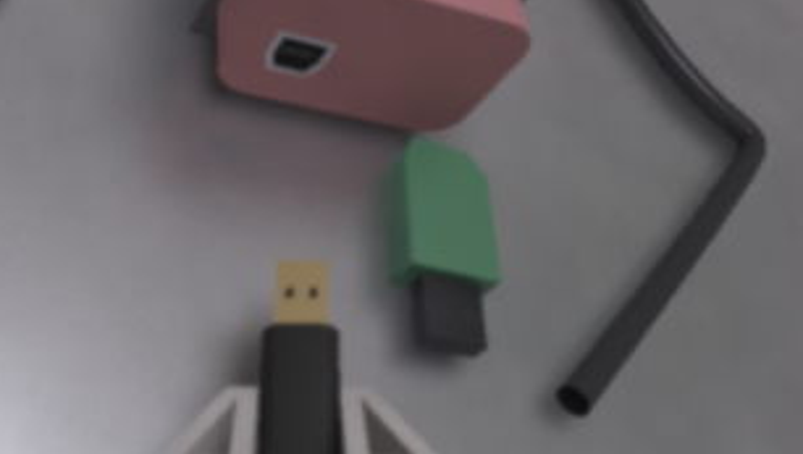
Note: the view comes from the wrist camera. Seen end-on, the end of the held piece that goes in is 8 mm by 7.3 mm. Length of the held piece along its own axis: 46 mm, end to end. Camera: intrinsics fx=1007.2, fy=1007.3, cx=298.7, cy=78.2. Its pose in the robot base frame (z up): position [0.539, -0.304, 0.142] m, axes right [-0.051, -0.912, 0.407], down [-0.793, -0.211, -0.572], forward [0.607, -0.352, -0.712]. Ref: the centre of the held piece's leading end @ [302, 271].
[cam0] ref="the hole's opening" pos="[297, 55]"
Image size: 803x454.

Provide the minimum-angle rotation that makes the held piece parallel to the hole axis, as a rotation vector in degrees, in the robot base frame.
[0, -2, 5]

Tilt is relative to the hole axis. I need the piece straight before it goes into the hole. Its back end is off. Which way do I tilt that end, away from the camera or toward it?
Away from the camera.

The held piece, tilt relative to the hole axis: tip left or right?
right

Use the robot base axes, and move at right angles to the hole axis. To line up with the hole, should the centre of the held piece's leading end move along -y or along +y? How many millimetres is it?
-y, 0.2 mm

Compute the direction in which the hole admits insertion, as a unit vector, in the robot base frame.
[1.00, 0.00, 0.00]

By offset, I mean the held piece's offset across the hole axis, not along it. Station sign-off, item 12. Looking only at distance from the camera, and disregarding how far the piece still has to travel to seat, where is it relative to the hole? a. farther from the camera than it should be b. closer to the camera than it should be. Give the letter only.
a

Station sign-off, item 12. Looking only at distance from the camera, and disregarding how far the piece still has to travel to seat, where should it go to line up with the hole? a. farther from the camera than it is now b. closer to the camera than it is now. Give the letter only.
b

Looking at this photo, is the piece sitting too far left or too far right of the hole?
It's sitting too far left.

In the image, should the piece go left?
No

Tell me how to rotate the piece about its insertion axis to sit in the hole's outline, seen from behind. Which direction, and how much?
Clockwise, 24 degrees

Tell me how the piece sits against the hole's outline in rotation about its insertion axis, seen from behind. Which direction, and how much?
Counterclockwise, 24 degrees

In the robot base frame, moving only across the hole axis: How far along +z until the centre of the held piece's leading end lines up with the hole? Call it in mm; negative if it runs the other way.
2.8

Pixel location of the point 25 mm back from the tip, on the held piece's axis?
[299, 429]

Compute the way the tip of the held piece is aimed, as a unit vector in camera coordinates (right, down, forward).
[0.02, -0.75, 0.66]

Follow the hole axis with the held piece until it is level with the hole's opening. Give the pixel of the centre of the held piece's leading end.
[290, 64]

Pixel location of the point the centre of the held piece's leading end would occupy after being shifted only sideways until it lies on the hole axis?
[310, 263]
